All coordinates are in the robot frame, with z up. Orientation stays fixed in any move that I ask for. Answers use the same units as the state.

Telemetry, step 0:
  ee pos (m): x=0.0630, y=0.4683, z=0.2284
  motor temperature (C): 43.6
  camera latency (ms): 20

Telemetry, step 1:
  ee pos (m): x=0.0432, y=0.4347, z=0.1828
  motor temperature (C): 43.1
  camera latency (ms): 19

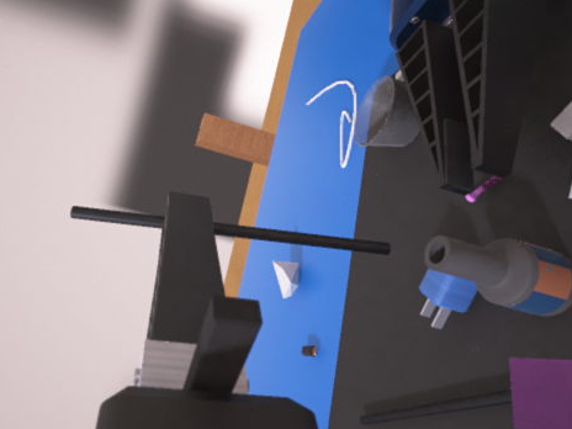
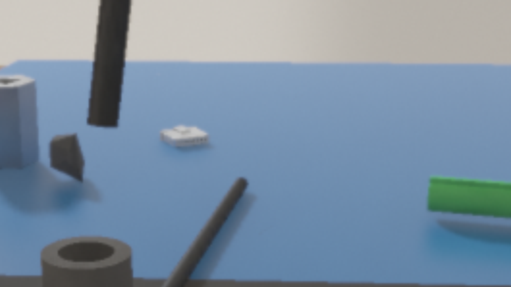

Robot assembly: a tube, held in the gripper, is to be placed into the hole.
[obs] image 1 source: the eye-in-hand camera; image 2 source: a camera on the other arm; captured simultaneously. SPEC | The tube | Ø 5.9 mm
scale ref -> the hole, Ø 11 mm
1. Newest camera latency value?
19 ms

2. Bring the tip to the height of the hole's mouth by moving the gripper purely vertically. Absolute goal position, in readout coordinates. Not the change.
x=0.0432, y=0.4347, z=0.1590

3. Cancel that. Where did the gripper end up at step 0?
x=0.0630, y=0.4683, z=0.2284
